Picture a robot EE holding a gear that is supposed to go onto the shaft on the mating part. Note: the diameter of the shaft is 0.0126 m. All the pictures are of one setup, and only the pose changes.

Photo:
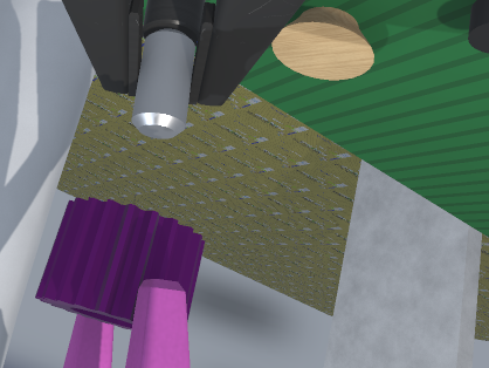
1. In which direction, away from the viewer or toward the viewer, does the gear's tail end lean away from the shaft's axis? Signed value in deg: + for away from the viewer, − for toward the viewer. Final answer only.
-2

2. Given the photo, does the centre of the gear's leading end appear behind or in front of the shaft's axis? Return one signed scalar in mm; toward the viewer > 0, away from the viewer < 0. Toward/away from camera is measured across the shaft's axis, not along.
11

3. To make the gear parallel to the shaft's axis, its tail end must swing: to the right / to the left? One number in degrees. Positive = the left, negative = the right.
-7

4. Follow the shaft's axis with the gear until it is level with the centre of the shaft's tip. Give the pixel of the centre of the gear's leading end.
(152, 112)

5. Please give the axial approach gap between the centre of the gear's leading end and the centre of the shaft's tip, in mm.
24 mm

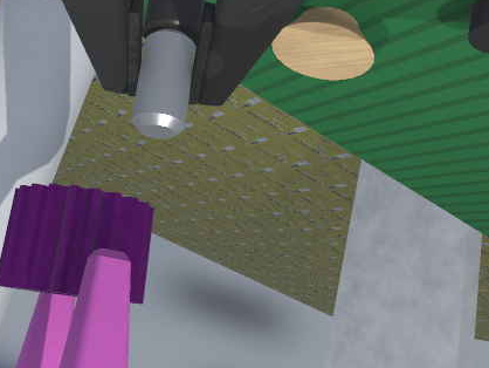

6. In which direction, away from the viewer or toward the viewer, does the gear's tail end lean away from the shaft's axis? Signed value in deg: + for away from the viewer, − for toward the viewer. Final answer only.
3

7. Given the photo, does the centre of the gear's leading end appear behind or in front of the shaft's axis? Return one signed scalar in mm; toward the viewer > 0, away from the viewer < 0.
9

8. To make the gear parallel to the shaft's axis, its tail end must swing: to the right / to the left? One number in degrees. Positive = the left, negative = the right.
1

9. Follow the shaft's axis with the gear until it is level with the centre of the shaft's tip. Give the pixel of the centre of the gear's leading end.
(104, 107)

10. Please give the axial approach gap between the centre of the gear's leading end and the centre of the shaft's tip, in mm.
20 mm

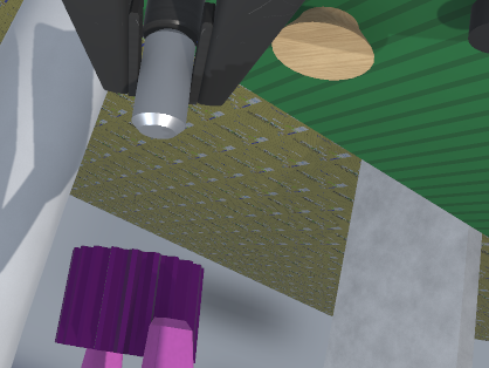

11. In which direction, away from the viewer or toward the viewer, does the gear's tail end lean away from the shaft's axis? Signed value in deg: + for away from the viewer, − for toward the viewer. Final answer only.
0

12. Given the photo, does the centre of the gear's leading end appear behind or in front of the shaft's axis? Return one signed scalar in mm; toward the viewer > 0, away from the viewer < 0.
0

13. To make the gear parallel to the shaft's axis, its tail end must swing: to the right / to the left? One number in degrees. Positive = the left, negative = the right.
0

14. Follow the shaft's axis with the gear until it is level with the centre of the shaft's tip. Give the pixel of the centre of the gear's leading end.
(157, 132)

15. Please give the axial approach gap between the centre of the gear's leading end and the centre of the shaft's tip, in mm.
29 mm

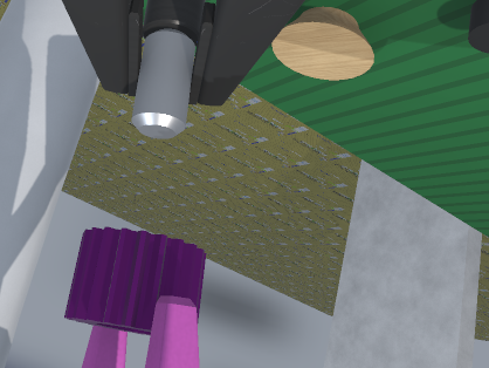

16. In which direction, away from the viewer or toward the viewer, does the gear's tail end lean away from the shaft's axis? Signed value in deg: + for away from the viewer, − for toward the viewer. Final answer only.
-1

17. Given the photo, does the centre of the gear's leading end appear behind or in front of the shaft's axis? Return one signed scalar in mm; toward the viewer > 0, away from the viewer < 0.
-5

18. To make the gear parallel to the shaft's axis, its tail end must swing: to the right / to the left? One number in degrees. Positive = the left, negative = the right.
-2

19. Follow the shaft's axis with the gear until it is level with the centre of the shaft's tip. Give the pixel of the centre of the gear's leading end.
(159, 140)

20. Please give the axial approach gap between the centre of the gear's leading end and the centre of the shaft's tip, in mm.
24 mm

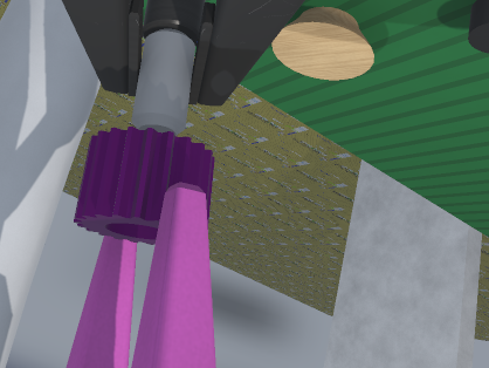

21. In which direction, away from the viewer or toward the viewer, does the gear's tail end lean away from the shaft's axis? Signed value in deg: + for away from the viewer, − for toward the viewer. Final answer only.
0

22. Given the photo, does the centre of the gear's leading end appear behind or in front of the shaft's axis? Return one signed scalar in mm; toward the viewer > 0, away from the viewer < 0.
4

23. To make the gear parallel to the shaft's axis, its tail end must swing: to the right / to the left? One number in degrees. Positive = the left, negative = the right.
0

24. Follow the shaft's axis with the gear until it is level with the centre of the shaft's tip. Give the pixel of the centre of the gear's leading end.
(155, 124)

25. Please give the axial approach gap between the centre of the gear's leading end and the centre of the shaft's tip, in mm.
6 mm

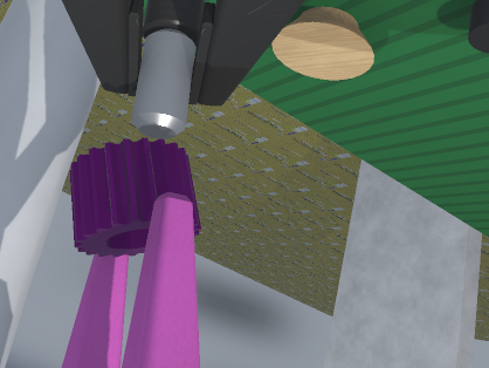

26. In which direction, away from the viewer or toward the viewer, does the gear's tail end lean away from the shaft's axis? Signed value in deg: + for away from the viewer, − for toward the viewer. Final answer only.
-7

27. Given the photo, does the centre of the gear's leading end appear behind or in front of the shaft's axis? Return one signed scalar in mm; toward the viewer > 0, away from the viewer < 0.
-4

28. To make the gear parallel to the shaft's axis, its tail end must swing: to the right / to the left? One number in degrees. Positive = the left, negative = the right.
15

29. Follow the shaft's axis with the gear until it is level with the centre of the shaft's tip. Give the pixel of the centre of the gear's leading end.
(134, 135)

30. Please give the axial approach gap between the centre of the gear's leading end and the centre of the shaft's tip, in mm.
7 mm

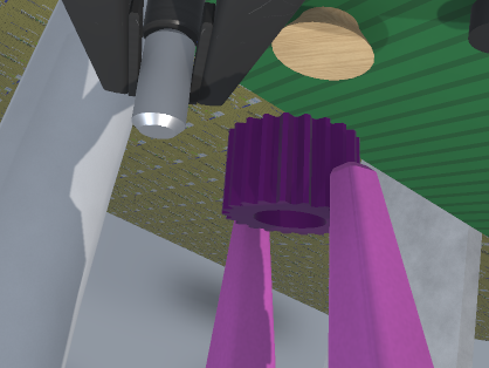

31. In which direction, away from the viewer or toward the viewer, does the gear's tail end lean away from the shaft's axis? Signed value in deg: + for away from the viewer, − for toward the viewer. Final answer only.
0

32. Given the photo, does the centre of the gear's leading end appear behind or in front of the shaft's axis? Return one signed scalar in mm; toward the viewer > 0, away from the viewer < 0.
4

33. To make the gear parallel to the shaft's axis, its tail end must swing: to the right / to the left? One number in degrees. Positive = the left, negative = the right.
0

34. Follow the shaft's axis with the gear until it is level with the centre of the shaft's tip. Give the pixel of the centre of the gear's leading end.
(291, 138)

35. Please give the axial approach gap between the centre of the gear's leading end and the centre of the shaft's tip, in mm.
0 mm
